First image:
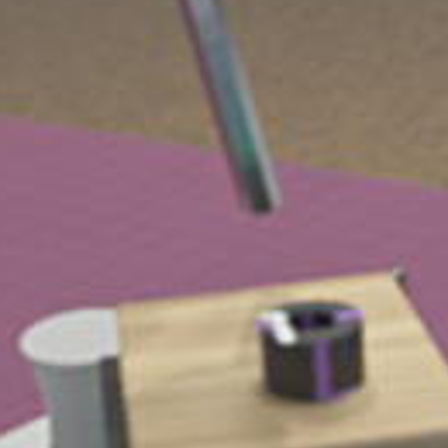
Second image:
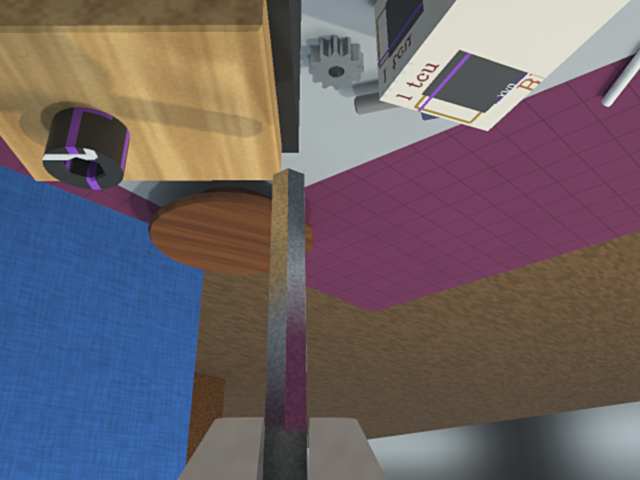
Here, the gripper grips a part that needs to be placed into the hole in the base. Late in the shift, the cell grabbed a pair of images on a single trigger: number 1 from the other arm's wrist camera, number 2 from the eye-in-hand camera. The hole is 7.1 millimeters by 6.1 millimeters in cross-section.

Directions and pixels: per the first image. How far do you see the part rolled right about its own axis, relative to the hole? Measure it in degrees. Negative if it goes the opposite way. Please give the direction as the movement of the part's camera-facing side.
0
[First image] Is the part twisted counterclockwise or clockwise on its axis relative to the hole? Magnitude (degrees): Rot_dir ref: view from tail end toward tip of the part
0°
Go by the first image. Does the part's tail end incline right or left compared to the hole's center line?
Left
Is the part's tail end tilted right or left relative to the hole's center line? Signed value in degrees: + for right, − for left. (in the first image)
-12
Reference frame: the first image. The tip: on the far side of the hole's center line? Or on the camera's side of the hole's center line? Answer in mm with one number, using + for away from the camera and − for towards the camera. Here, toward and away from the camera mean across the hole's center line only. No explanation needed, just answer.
36.2
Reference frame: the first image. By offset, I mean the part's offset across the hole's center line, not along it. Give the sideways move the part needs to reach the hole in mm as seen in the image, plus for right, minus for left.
+5.4 mm
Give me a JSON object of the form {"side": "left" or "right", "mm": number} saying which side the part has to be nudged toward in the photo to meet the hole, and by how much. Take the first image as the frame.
{"side": "right", "mm": 5.4}
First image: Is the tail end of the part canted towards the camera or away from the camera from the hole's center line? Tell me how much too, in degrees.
0°
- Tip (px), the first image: [263, 210]
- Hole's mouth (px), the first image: [310, 319]
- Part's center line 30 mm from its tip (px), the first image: [206, 21]
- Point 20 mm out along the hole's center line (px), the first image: [300, 170]
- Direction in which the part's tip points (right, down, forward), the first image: [0.27, 0.90, 0.34]
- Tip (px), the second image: [289, 179]
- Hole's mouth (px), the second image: [83, 169]
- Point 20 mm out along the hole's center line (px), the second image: [62, 272]
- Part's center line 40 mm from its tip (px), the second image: [286, 395]
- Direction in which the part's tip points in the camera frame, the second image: [-0.02, -0.78, 0.62]
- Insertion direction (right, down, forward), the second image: [0.00, -0.89, 0.45]
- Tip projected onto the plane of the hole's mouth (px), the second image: [289, 166]
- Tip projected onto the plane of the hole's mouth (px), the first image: [264, 227]
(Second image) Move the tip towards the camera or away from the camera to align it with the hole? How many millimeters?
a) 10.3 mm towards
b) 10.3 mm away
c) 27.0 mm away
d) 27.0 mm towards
b
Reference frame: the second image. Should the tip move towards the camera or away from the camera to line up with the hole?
Away
